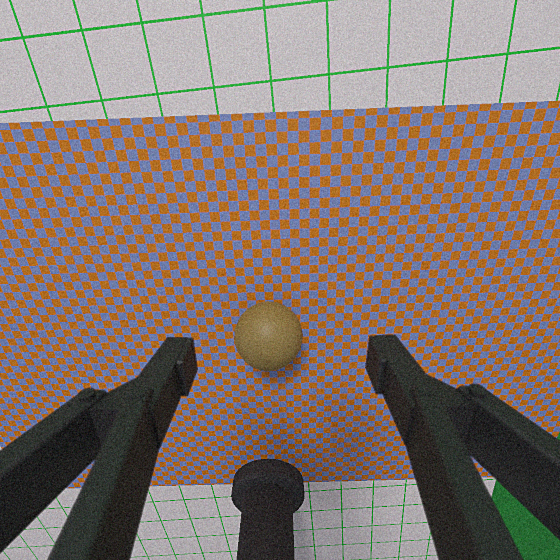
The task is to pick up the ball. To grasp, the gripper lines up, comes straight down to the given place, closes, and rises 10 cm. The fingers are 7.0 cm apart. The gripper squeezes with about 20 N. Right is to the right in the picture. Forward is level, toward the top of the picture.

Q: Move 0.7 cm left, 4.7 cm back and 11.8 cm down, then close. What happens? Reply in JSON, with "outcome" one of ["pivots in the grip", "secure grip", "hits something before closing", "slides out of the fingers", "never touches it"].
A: {"outcome": "slides out of the fingers"}

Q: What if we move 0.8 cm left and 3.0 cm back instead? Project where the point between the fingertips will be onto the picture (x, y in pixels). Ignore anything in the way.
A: [263, 407]

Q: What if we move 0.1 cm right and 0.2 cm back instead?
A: [284, 356]
